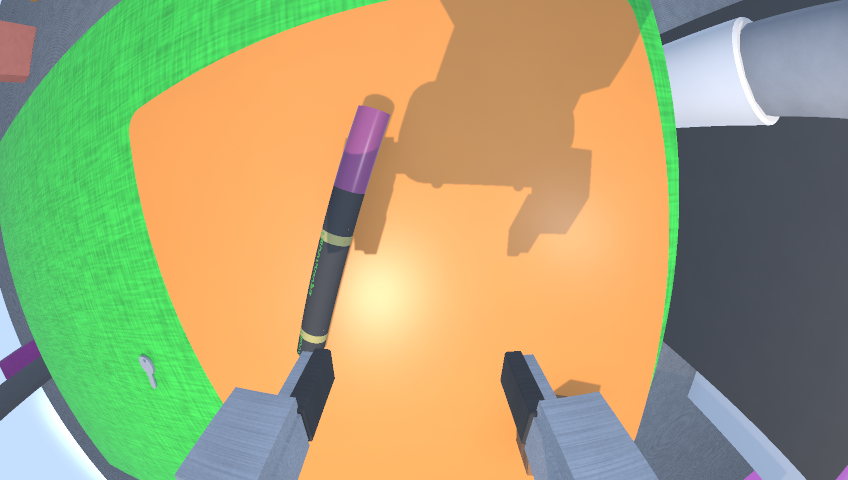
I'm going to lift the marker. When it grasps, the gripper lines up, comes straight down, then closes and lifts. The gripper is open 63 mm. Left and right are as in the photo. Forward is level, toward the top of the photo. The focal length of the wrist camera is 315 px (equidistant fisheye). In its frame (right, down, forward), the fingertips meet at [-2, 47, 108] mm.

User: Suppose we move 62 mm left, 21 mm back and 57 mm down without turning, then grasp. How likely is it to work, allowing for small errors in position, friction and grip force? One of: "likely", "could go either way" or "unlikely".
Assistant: could go either way
